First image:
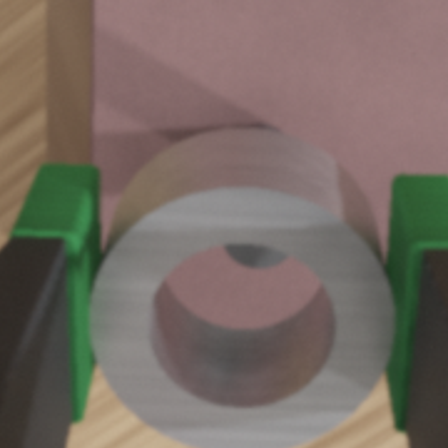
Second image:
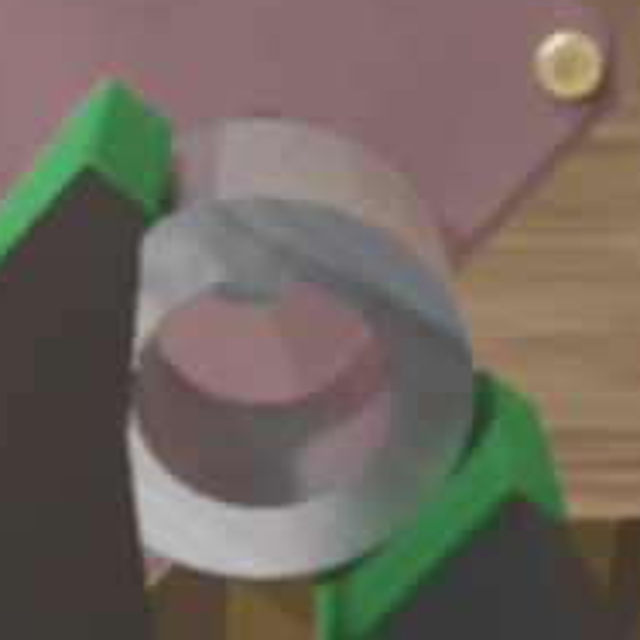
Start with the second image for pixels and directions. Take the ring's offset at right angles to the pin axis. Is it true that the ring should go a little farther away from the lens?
No

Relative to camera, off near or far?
Far

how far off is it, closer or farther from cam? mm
farther, 1.2 mm

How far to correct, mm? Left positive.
1.2 mm

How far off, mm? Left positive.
-1.2 mm

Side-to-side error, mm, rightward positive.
1.2 mm
